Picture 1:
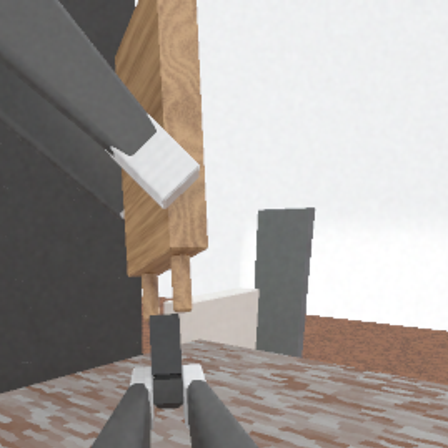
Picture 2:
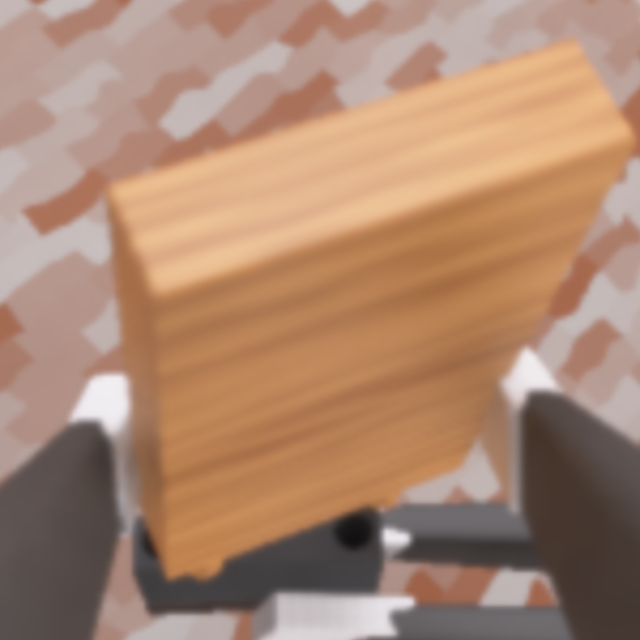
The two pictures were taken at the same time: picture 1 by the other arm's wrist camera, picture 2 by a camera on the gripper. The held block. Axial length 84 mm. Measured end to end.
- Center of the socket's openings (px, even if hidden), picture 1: [164, 323]
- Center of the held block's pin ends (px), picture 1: [166, 316]
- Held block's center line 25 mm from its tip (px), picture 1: [161, 230]
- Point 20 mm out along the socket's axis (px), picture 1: [160, 257]
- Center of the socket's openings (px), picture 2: [257, 535]
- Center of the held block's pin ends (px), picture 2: [292, 526]
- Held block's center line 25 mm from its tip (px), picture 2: [308, 457]
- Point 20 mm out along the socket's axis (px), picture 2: [253, 483]
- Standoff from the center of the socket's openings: 1 mm
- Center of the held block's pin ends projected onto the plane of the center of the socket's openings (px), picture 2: [292, 529]
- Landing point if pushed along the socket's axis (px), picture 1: [166, 320]

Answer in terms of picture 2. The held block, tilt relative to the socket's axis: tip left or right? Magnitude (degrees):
4° left

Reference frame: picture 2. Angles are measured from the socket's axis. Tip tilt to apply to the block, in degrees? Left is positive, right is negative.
-4°

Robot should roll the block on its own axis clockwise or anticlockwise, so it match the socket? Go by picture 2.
clockwise

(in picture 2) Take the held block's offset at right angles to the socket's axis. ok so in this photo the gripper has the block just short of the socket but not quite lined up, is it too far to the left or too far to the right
too far to the right

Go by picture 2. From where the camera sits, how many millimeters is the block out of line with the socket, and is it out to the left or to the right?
5 mm, to the right

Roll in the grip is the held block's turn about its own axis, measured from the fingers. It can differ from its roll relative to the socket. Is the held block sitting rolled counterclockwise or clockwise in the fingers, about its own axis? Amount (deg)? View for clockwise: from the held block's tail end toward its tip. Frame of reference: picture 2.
20° counterclockwise

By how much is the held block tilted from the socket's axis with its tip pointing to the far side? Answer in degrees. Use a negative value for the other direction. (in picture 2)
0

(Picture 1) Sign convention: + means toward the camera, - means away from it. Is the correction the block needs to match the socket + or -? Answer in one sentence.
The correction is -.

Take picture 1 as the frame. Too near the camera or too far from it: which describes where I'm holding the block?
Too near the camera.

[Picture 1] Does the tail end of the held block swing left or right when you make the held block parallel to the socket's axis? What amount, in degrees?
0°
